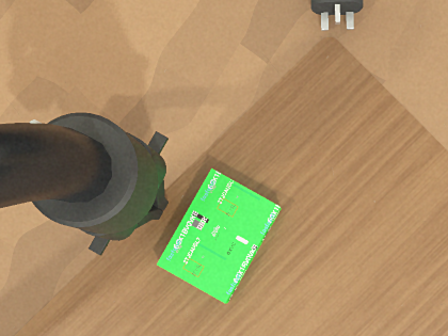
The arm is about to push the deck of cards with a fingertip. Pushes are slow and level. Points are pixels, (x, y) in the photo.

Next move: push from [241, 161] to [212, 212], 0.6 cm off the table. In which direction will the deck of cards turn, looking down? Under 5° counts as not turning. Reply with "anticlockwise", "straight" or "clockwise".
anticlockwise
